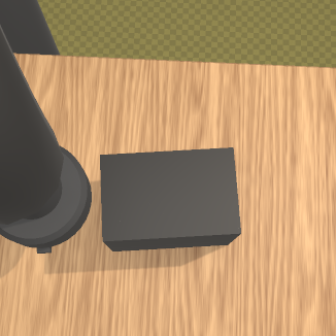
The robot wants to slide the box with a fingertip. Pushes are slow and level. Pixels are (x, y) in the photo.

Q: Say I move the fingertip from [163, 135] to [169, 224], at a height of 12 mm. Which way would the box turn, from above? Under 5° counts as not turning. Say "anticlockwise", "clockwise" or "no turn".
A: no turn

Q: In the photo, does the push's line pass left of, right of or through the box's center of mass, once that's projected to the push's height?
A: Through it

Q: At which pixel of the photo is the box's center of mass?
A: [168, 203]

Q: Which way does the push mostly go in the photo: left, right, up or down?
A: down
